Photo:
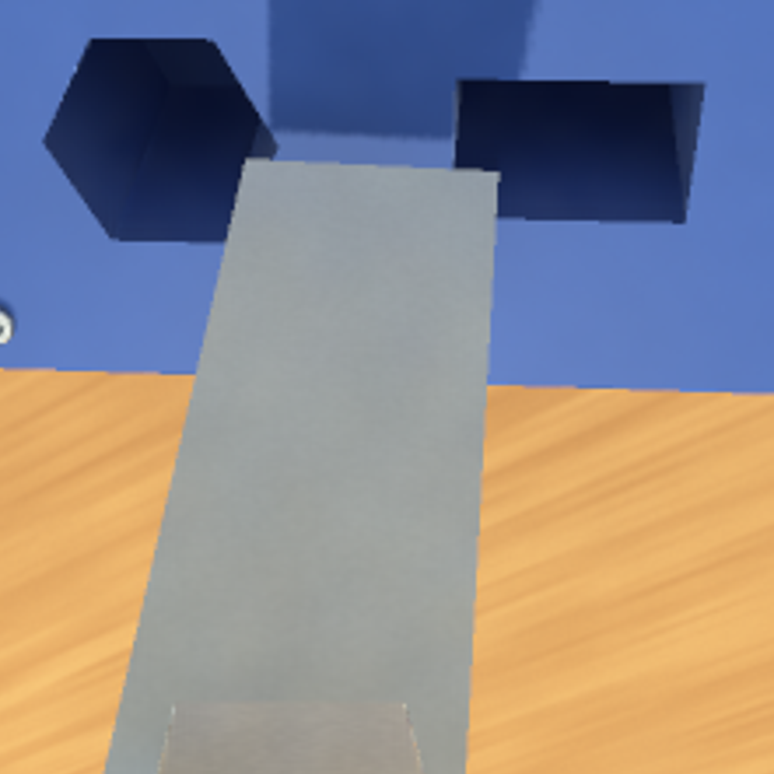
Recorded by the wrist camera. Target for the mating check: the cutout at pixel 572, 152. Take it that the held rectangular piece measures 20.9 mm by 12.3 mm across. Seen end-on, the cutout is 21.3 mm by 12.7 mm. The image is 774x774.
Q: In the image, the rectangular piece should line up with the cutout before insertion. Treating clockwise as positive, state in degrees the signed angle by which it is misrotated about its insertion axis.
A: +2°
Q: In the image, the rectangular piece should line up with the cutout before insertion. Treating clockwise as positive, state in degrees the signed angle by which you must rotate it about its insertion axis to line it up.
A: -2°
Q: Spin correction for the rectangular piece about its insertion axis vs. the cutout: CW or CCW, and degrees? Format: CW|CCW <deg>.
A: CCW 2
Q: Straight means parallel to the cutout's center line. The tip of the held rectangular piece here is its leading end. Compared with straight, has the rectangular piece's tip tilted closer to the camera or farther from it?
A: Closer to the camera.
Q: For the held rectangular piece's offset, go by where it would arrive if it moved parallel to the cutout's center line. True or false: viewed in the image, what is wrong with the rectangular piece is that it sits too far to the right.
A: False
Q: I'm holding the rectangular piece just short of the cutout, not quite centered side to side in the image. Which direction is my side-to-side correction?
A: Rightward.
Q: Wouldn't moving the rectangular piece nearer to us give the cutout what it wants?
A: Yes
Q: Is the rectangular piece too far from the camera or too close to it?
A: Too far from the camera, by 2.0 mm.
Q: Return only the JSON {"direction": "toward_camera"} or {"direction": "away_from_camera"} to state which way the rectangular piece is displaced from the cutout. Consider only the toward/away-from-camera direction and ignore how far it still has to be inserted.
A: {"direction": "away_from_camera"}
